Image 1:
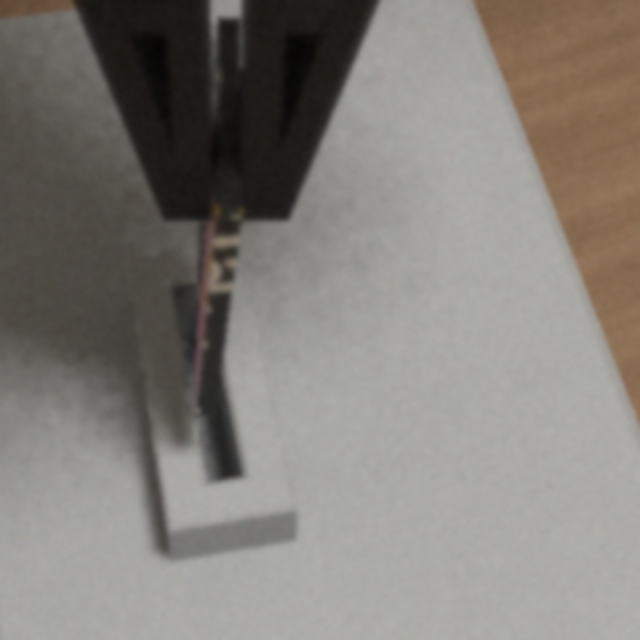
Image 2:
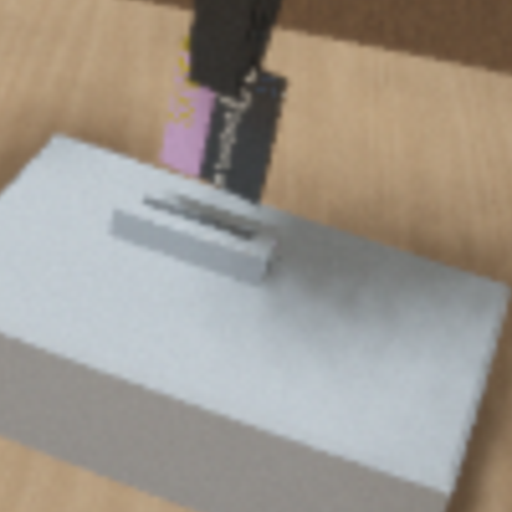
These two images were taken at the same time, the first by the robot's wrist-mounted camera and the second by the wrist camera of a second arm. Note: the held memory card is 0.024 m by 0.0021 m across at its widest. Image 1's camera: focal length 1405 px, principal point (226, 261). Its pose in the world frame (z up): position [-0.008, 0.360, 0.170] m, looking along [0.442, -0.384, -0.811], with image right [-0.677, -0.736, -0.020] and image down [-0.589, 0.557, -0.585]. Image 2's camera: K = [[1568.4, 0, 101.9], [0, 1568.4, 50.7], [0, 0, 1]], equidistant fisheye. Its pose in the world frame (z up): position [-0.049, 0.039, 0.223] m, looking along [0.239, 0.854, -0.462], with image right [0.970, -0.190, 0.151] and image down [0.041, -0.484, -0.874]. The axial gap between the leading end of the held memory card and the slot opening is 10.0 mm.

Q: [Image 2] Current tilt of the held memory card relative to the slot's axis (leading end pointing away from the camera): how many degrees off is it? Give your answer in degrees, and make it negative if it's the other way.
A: +5
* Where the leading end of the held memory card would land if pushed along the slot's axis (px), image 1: (209, 368)
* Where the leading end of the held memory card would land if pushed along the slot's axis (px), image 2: (202, 219)
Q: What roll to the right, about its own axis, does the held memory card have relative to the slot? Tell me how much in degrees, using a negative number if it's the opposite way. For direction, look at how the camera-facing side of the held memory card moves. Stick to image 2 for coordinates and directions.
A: -10
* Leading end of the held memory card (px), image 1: (206, 319)
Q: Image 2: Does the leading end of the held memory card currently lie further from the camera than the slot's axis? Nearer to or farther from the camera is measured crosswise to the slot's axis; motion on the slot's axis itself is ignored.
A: No
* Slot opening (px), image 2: (200, 217)
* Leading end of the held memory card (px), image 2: (210, 181)
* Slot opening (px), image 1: (205, 374)
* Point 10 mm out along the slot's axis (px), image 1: (202, 325)
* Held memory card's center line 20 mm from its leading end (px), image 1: (219, 198)
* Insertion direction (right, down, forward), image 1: [0.02, 0.58, 0.81]
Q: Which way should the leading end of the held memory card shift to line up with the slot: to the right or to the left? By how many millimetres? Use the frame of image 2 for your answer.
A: 0.5 mm left
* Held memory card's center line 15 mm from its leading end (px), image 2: (222, 125)
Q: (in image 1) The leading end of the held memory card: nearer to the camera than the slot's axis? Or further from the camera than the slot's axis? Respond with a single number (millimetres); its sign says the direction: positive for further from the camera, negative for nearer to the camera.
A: +0.7
